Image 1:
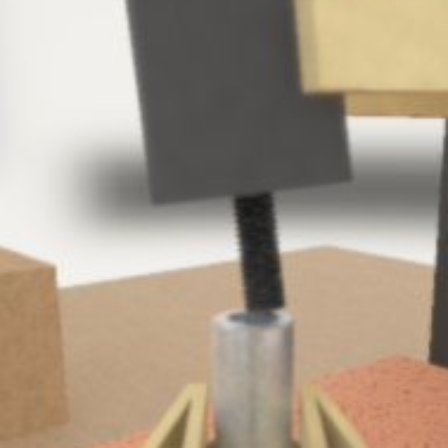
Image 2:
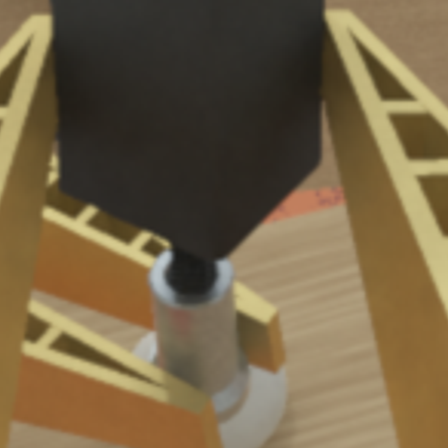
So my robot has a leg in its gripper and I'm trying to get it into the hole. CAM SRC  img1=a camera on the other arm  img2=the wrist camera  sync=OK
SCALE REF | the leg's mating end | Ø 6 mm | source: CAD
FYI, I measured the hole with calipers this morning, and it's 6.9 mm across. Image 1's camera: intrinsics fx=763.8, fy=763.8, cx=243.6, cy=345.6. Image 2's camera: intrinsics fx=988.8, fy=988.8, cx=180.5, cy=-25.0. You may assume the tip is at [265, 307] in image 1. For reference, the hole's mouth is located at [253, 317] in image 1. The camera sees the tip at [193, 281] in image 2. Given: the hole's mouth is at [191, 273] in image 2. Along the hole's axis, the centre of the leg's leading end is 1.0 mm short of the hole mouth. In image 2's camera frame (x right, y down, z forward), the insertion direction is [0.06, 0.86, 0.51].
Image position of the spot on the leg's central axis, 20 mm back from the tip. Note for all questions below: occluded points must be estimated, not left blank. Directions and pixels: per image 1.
[248, 160]

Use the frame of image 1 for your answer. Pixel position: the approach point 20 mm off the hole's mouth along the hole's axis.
[253, 167]

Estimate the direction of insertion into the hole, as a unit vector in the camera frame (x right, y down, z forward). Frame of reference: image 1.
[0.00, 0.96, 0.28]

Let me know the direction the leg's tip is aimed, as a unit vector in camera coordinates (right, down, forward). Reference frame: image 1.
[0.12, 0.95, 0.30]

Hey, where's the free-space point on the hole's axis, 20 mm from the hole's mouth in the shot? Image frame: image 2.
[182, 157]

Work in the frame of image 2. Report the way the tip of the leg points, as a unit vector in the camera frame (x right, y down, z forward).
[0.01, 0.91, 0.41]

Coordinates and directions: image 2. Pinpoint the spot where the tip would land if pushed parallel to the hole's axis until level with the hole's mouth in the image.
[193, 286]

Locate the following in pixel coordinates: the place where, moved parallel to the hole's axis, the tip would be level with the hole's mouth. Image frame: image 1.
[265, 314]

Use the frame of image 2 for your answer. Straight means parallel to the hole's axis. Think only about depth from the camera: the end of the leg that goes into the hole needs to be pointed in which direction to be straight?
Away from the camera

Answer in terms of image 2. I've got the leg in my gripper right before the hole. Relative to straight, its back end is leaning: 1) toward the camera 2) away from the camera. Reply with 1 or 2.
2

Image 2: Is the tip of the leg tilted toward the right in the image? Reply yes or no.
no

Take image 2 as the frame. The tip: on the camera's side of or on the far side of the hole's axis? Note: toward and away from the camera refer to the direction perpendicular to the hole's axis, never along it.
camera's side

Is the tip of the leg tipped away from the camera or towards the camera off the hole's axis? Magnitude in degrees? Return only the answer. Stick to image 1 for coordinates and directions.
1° away
